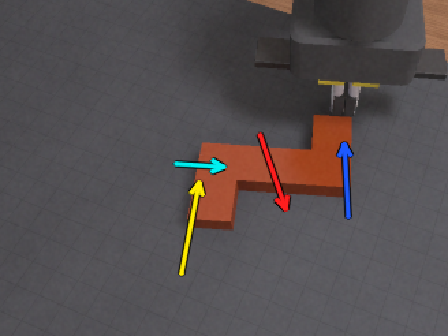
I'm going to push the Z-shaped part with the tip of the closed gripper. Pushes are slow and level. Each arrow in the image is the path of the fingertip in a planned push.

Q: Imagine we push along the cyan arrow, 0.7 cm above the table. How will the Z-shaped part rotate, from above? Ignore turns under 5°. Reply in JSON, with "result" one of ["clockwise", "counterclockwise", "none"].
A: {"result": "none"}
